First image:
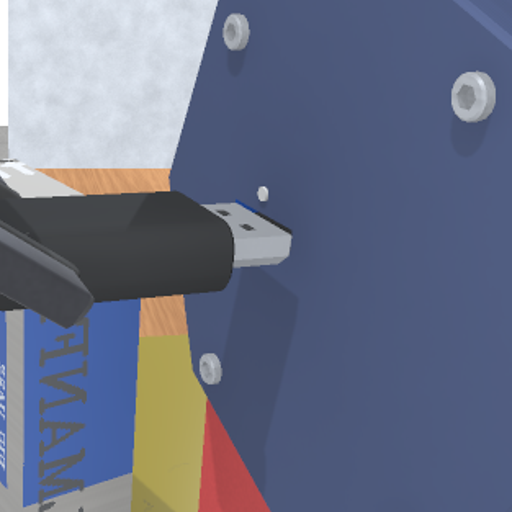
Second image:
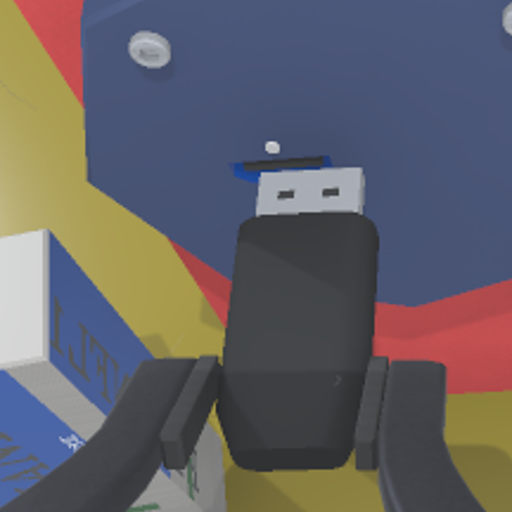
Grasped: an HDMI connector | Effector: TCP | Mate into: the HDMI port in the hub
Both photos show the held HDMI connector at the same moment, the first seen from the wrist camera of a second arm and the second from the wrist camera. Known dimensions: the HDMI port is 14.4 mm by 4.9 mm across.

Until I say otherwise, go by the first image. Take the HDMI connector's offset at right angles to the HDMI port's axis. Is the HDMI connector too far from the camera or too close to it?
Too close to the camera, by 5.2 mm.

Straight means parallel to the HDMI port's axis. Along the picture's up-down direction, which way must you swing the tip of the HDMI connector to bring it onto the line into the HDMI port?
Upward
